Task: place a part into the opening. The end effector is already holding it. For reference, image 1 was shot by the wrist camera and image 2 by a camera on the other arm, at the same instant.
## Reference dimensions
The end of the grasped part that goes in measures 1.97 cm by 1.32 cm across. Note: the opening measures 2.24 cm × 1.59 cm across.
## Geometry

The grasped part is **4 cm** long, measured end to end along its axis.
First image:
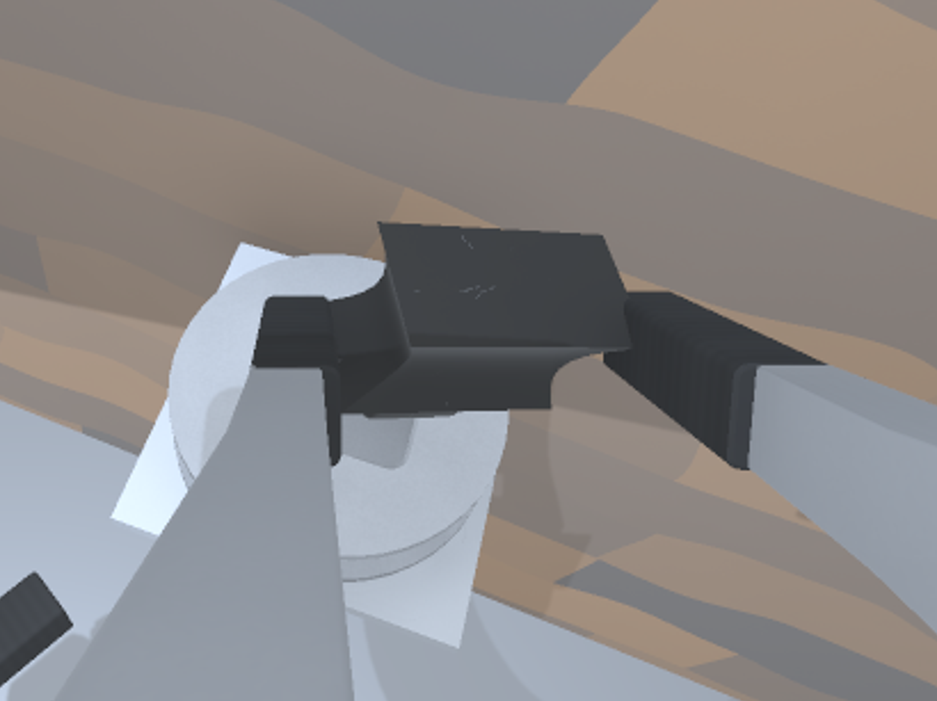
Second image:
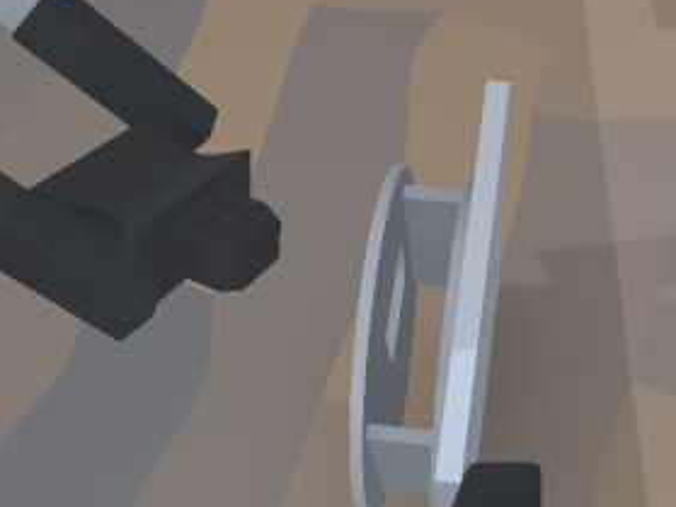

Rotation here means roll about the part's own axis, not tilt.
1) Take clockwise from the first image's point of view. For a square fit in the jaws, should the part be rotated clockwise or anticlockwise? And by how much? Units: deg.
clockwise, 10 degrees

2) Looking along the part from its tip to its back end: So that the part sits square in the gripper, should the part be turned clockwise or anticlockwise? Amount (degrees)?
anticlockwise, 10 degrees

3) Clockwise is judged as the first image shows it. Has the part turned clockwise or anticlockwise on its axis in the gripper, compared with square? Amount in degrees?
anticlockwise, 10 degrees
